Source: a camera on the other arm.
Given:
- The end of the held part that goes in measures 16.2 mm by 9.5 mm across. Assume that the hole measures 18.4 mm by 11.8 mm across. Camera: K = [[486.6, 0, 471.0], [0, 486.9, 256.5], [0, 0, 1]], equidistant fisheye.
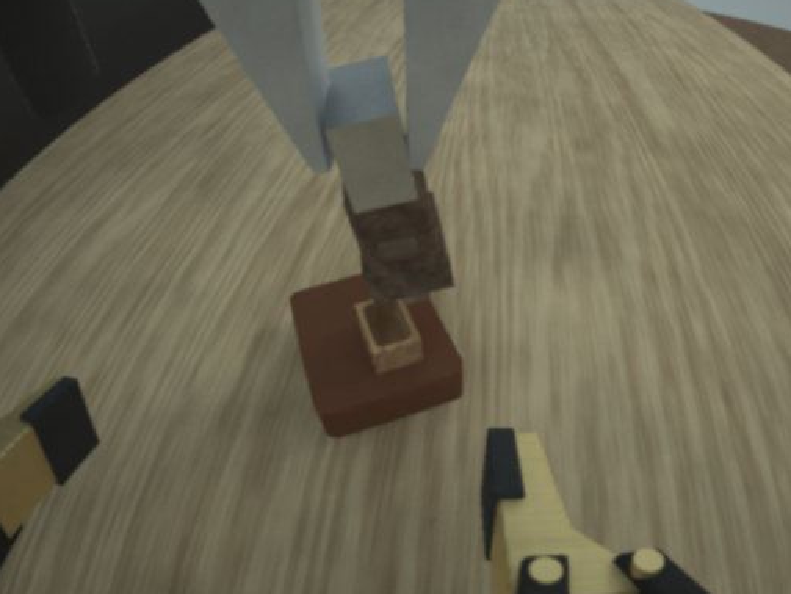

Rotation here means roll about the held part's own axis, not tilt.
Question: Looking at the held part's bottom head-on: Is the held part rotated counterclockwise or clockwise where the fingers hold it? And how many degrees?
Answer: clockwise, 8°
